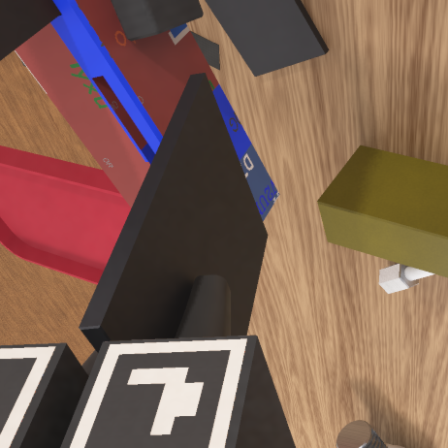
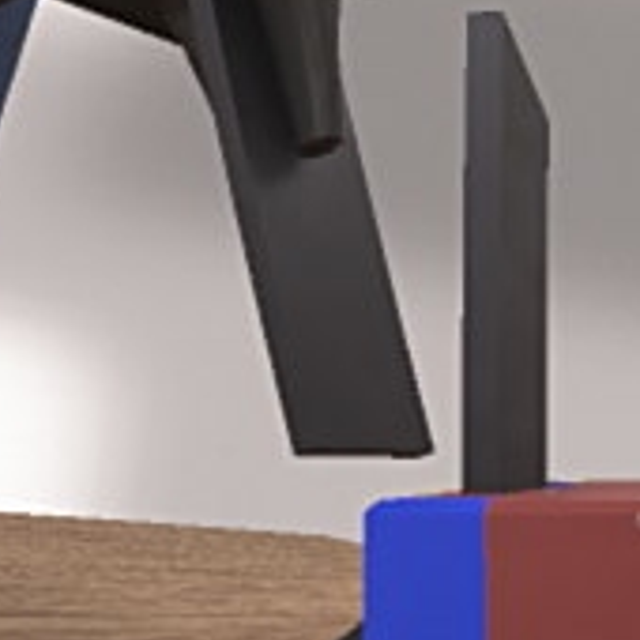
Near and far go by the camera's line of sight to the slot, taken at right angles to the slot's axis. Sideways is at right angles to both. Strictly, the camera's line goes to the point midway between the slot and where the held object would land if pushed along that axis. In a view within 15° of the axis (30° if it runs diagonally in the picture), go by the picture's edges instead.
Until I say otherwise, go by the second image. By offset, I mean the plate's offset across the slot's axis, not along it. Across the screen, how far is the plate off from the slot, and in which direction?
21.7 mm to the left
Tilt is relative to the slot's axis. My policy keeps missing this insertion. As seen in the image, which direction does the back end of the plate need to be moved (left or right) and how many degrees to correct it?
Right, 15 degrees
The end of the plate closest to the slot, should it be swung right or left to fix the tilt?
It should be swung left.
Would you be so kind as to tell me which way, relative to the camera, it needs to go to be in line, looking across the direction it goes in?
Toward the camera
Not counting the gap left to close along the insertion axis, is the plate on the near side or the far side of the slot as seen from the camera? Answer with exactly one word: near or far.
far
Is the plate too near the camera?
No
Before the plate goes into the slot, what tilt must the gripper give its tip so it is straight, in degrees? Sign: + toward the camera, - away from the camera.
-5°
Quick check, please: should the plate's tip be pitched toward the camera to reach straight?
No
